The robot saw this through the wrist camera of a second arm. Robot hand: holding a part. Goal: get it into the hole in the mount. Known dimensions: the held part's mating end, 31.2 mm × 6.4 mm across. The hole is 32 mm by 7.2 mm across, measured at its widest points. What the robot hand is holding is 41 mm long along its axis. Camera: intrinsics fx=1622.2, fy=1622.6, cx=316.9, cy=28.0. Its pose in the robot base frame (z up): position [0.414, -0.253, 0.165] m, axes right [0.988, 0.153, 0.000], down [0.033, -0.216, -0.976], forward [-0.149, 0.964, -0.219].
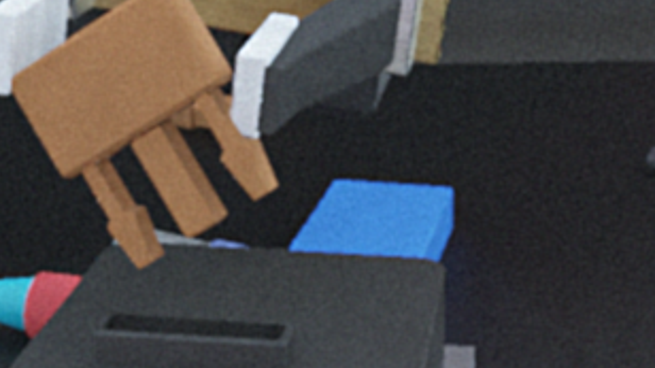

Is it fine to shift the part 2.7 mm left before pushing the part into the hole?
Not yet. Tilt the part's rear end 30° right and 19° towards the camera, pivoting on its leading end. Turn it 4° counterclockwise, as seen from its rear end. Then make that move, and push it straight in.
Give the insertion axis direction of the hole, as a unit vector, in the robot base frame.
[0.00, 0.00, -1.00]
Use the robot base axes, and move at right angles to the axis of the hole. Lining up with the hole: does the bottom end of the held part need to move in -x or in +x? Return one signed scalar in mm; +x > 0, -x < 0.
-2.6
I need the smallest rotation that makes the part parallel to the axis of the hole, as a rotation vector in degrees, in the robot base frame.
[10, 33, 0]
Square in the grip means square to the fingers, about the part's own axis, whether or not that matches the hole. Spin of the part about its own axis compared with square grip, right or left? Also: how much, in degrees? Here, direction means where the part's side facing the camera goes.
Left, 9°
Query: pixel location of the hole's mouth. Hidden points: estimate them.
(194, 326)
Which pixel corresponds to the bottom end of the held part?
(208, 227)
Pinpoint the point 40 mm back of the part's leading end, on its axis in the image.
(91, 31)
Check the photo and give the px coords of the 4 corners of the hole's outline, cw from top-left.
(112, 313), (287, 324), (279, 340), (101, 329)
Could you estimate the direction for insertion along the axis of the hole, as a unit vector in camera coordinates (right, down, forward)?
[0.00, 0.98, 0.22]
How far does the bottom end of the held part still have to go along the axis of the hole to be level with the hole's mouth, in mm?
18.4 mm
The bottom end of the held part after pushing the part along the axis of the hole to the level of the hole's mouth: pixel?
(209, 325)
